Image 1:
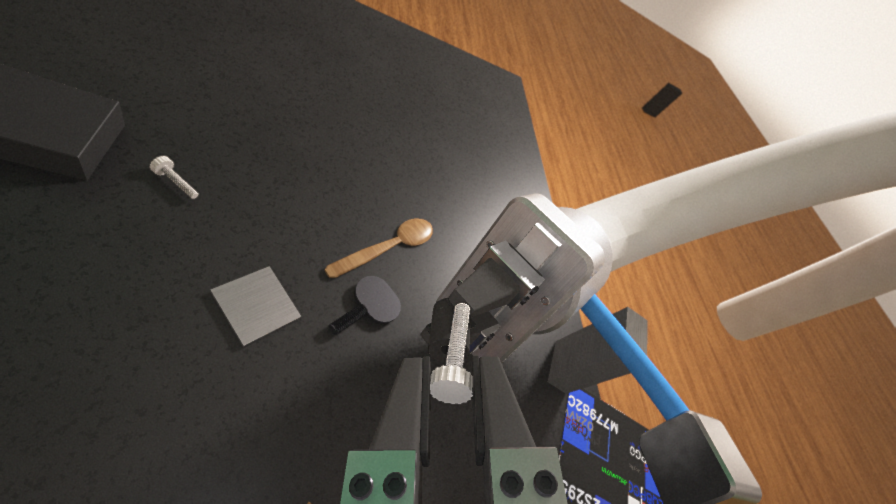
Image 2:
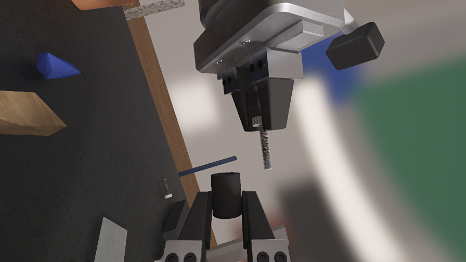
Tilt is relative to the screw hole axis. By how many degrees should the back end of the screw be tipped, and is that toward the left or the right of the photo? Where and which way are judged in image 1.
4°, toward the right.
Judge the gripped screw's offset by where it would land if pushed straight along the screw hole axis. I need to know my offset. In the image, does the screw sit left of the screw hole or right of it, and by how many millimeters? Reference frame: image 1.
Right of it, 4.5 mm
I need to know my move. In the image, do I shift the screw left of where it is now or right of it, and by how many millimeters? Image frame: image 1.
Left of it, 4.5 mm
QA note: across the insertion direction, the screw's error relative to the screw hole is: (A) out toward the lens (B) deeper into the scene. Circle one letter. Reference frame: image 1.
A
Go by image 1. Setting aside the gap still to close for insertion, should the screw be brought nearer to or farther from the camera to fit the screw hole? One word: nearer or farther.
farther
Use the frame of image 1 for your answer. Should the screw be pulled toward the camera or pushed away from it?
pushed
